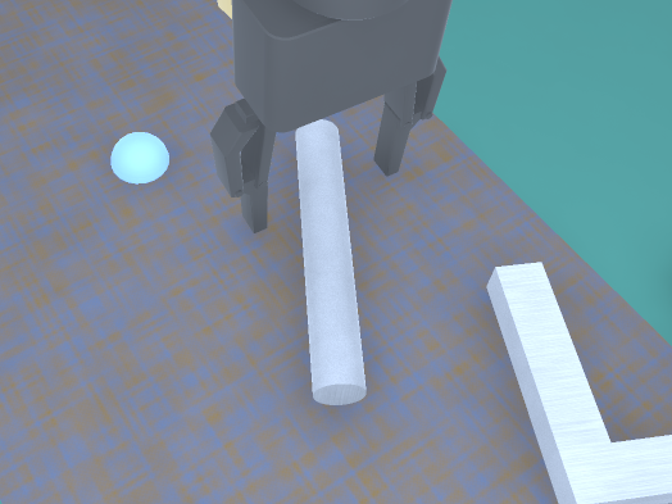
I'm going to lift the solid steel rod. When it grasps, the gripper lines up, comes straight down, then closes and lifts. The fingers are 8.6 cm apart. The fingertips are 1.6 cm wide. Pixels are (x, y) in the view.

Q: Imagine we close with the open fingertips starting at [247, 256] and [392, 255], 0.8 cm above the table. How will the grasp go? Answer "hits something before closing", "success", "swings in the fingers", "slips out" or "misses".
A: success
